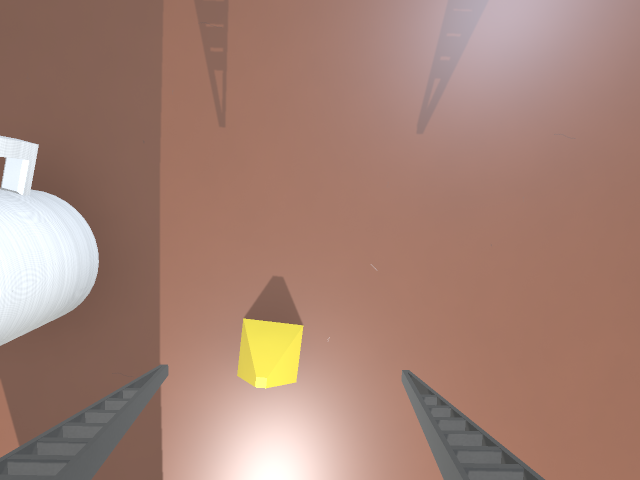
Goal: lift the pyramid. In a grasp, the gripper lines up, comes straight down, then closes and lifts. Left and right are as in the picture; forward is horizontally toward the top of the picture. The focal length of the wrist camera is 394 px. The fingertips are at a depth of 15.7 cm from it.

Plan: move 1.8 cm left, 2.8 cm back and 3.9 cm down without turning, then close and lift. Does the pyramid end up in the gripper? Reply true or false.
false

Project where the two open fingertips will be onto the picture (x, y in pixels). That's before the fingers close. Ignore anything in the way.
[163, 389] and [348, 393]
